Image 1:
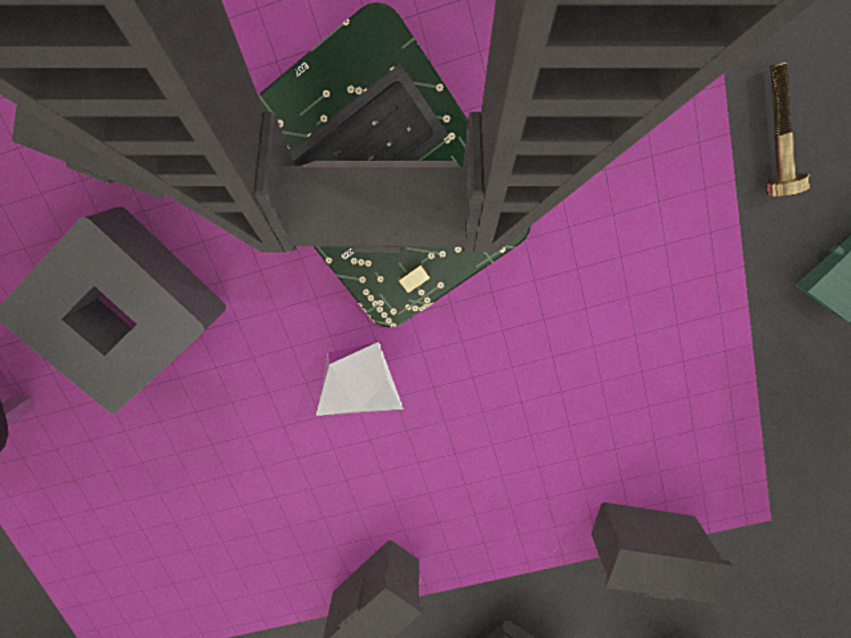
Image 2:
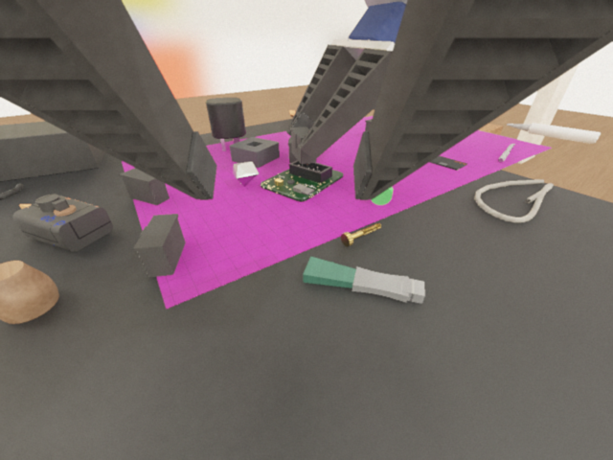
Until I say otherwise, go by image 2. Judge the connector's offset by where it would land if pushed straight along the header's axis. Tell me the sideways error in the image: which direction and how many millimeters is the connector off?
Left, 7 mm
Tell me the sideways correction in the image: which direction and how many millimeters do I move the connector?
Right, 7 mm
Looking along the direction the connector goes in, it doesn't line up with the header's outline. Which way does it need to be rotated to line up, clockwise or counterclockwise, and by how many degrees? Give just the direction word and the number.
counterclockwise 35.8
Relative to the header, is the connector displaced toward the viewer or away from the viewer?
Toward the viewer
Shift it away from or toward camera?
Away
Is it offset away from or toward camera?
Toward
